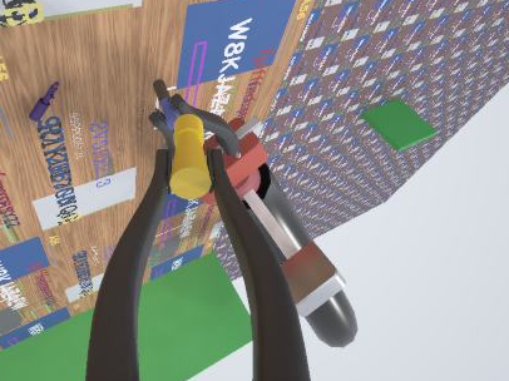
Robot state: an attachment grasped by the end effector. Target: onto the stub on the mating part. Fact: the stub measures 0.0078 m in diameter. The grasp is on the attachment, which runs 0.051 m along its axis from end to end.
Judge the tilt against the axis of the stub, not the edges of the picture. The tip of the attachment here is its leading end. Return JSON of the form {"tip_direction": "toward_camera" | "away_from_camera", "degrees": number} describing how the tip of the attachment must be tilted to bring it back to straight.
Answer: {"tip_direction": "away_from_camera", "degrees": 3}

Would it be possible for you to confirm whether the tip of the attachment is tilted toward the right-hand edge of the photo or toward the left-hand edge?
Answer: It is tilted toward the right-hand edge.

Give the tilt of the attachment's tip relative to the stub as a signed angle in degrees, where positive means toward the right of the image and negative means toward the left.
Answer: +12°

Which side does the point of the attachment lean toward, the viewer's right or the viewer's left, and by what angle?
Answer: The viewer's right, 12°

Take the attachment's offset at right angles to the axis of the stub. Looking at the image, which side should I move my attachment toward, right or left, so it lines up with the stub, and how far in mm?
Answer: Left, 7 mm

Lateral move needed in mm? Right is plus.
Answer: -7 mm

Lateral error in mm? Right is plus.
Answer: 7 mm

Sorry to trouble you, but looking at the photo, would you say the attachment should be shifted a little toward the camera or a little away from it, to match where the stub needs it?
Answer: toward

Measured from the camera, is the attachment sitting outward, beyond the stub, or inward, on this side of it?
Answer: Outward

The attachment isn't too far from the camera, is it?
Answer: Yes, it is.
